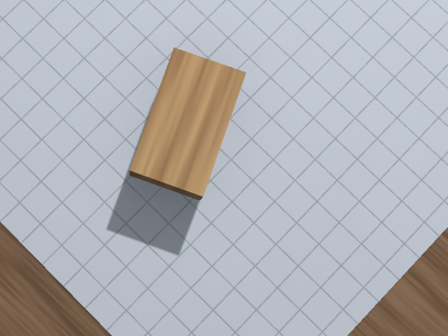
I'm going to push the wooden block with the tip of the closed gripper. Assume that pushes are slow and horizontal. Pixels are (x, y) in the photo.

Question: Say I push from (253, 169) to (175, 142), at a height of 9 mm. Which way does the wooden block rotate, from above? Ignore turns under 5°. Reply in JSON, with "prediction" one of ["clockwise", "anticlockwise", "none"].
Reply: {"prediction": "clockwise"}
